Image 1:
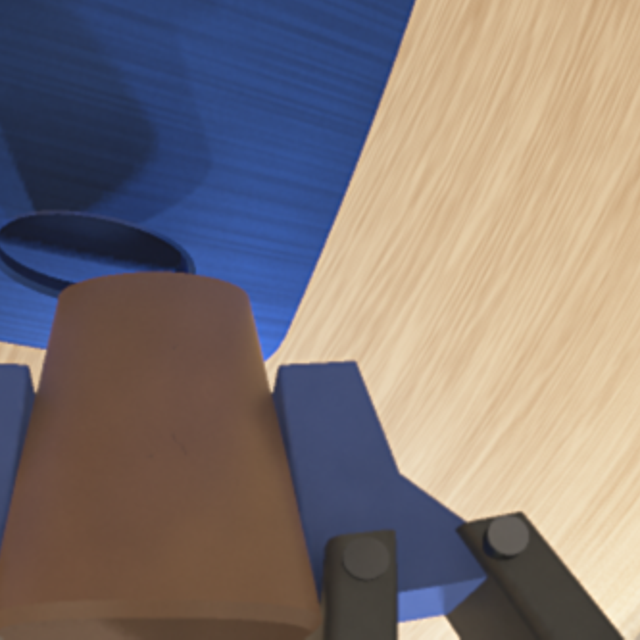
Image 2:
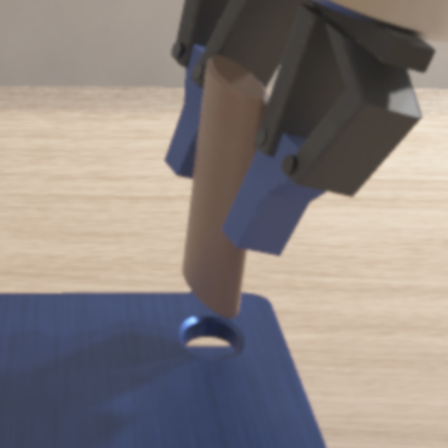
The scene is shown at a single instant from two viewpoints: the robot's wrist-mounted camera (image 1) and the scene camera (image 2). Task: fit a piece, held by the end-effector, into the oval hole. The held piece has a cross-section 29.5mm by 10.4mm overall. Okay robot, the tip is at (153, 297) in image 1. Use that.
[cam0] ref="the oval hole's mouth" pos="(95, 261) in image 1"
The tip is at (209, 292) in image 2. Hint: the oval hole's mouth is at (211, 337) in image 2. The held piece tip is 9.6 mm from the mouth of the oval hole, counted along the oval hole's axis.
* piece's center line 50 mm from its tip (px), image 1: (153, 554)
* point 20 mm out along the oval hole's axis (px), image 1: (120, 325)
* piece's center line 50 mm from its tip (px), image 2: (232, 115)
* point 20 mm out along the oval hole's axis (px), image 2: (212, 261)
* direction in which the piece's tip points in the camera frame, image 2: [-0.05, 0.88, 0.48]
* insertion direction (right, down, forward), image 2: [0.02, 0.96, 0.26]
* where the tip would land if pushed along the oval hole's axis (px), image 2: (208, 327)
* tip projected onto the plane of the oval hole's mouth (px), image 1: (139, 269)
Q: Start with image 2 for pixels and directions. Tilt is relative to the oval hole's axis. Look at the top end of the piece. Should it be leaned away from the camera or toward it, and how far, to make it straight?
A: Away from the camera, 13 degrees
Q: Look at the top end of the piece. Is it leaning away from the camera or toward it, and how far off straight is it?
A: Toward the camera, 13 degrees
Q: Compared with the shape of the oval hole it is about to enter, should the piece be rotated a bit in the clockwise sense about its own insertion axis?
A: Yes
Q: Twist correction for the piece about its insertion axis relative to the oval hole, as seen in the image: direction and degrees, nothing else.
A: clockwise 19°
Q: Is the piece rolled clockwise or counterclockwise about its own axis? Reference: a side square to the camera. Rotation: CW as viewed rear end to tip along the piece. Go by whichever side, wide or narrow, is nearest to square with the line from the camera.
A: counterclockwise
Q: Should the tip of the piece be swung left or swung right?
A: It should be swung right.
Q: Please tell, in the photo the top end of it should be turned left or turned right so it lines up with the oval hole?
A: left
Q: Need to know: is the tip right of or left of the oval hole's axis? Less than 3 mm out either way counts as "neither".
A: neither
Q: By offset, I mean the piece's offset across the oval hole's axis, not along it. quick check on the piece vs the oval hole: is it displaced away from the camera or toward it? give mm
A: away from the camera, 8 mm
